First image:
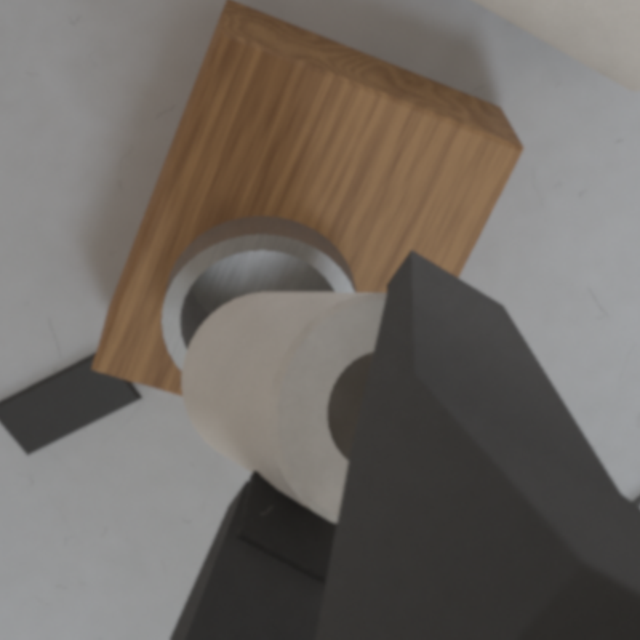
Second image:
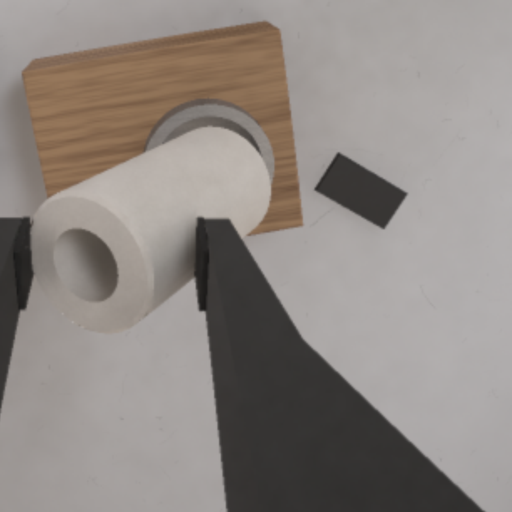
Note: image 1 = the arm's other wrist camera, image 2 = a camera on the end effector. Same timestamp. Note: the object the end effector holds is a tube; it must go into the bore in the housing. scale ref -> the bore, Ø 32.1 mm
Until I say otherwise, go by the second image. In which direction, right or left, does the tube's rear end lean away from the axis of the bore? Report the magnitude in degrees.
left, 30.3 degrees

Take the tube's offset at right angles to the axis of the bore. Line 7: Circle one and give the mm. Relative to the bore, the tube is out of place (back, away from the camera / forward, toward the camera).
Forward, toward the camera, 1.4 mm
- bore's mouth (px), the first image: x=261, y=322
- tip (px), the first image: x=267, y=378
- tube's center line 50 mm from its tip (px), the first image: x=358, y=403
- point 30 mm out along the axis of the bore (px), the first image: x=260, y=409
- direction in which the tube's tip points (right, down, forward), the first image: [-0.37, 0.07, 0.93]
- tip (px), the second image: x=216, y=183
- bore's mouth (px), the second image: x=209, y=169
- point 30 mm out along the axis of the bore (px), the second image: x=219, y=204
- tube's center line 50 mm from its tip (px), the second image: x=113, y=248
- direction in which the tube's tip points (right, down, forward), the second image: [0.53, -0.20, 0.82]
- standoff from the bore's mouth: 18.3 mm
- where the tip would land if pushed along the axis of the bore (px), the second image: x=210, y=164
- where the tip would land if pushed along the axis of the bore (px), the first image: x=267, y=327

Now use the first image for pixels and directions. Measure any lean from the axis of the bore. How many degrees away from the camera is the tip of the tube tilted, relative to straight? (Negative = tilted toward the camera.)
28.5°
